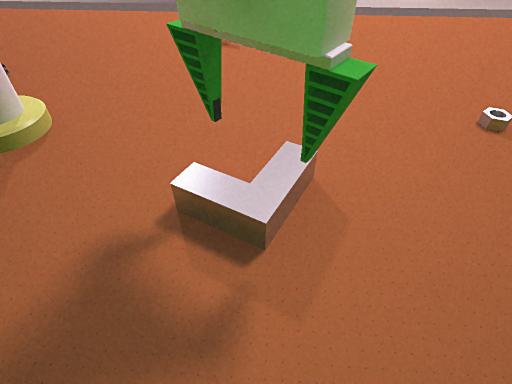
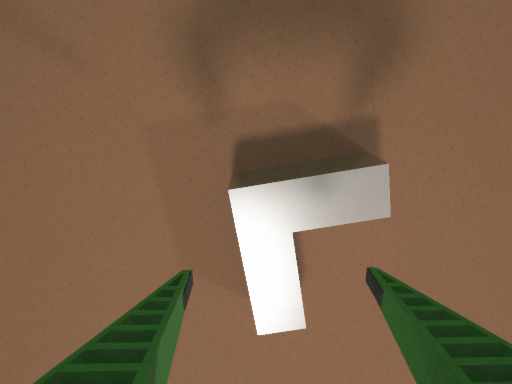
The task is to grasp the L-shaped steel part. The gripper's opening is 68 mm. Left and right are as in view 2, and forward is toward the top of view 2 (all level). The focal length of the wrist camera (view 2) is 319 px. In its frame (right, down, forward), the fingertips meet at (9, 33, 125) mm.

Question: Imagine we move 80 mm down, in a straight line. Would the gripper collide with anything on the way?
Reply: Yes

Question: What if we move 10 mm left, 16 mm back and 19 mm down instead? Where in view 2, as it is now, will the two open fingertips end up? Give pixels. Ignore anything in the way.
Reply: (179, 283) and (325, 281)

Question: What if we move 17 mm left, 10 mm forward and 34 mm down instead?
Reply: (169, 219) and (310, 218)

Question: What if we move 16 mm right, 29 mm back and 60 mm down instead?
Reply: (240, 261) and (353, 260)

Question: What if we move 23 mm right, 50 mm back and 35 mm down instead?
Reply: (251, 319) and (375, 317)

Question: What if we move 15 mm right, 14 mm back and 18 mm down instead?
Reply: (233, 281) and (380, 279)

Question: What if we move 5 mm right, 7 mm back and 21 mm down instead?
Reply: (211, 262) and (358, 260)

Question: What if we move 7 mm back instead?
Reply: (193, 292) and (363, 289)
